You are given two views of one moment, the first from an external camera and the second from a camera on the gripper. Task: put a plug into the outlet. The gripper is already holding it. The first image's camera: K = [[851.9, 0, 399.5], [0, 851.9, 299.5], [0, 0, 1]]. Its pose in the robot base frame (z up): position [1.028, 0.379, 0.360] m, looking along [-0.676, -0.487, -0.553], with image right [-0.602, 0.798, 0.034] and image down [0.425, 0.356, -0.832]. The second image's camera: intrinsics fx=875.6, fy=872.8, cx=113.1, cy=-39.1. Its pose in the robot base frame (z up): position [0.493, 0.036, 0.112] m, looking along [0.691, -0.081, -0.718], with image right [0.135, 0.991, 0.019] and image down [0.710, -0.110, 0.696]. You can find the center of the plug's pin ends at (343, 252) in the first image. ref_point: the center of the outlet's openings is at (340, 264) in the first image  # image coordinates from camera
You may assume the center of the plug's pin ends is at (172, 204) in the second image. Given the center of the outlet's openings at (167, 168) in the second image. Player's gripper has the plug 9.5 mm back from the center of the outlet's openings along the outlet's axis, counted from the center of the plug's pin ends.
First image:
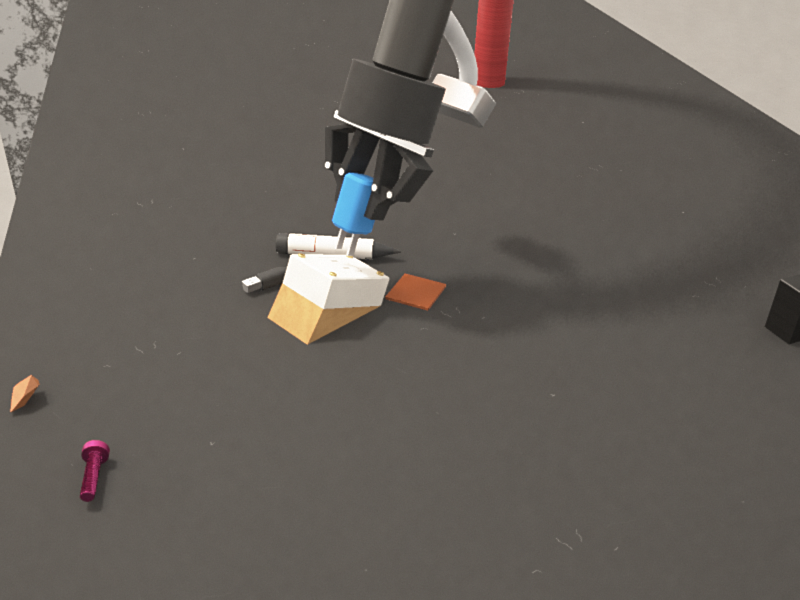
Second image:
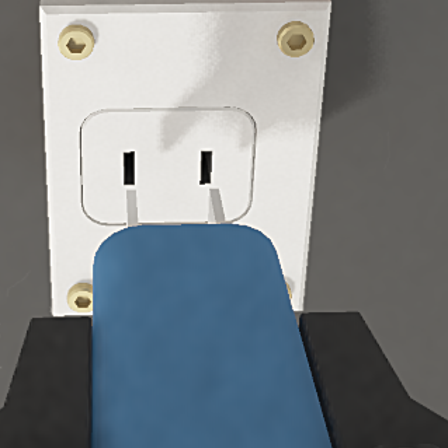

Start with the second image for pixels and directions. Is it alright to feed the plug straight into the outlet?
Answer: Yes. It's lined up and straight, so slide it straight in.
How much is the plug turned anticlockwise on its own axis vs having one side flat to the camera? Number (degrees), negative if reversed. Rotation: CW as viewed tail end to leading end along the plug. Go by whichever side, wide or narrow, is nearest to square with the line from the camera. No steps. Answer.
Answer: -7
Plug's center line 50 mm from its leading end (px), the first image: (363, 187)
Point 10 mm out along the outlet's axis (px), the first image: (344, 251)
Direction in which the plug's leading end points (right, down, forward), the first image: [-0.30, 0.91, 0.29]
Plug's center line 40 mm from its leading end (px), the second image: (200, 428)
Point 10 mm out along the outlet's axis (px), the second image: (172, 206)
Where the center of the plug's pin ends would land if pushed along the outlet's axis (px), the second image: (167, 167)
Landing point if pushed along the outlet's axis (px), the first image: (340, 264)
